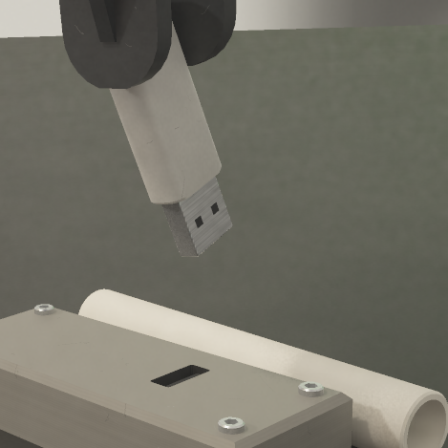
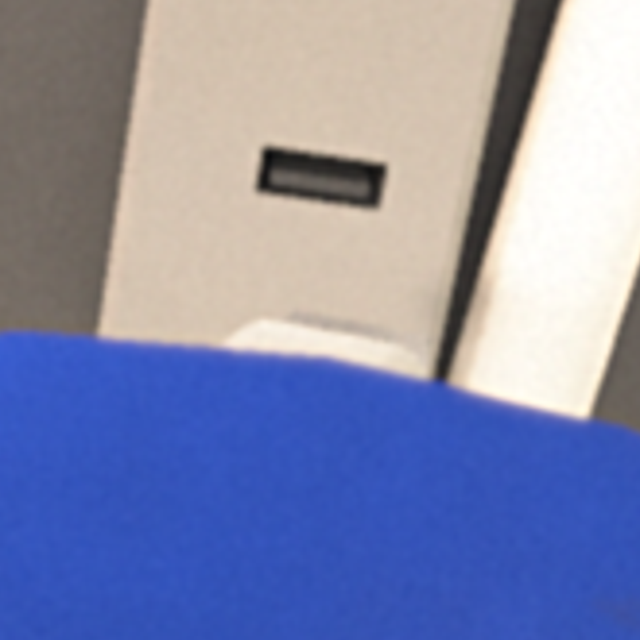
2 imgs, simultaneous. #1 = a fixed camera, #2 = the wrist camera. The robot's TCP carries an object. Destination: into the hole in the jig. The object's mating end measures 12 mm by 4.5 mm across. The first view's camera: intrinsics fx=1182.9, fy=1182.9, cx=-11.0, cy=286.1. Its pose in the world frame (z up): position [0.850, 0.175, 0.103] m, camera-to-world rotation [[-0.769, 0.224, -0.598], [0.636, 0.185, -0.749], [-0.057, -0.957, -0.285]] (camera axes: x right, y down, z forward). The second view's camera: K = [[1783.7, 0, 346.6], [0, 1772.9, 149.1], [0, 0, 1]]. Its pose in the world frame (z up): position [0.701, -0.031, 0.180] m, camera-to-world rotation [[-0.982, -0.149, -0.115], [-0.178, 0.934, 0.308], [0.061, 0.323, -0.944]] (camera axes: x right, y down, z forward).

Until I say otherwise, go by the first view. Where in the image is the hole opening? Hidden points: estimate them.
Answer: (180, 375)
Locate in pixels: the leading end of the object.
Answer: (207, 241)
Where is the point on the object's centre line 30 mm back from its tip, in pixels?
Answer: (156, 98)
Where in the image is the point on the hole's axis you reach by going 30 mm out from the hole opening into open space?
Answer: (178, 230)
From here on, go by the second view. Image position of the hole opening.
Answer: (321, 178)
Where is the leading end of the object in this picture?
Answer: (358, 347)
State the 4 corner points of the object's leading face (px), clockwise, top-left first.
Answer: (293, 309), (431, 335), (424, 386), (286, 359)
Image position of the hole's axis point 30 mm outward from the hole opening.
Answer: (339, 301)
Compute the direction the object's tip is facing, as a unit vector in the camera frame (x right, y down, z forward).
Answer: [0.22, -0.13, 0.97]
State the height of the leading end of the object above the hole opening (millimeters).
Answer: 28.0 mm
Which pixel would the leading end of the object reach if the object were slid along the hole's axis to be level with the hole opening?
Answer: (339, 227)
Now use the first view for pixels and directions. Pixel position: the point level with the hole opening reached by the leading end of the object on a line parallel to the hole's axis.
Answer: (207, 377)
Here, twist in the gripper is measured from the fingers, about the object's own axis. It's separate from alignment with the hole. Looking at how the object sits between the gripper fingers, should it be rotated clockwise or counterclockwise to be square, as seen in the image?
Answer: Counterclockwise
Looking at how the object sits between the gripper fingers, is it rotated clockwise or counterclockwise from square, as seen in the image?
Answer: Clockwise
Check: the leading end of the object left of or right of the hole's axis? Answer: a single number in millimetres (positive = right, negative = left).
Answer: 5.4
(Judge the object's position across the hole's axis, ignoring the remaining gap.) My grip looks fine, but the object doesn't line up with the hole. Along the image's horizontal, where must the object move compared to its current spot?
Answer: To the left of it.
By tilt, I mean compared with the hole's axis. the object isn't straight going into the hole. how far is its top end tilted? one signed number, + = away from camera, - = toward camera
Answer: -8°
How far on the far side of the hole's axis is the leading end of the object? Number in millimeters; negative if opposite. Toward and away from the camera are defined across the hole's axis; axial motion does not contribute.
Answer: -1.2
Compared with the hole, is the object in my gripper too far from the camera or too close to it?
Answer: It's too close to the camera.
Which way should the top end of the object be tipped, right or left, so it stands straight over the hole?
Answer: It should be tipped right.
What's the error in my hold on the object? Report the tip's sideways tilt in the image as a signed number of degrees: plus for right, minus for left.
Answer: 18°
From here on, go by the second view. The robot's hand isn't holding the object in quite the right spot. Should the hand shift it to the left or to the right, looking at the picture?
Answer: It should shift it to the left.
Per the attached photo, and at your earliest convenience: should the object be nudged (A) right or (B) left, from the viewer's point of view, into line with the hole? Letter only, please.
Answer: B
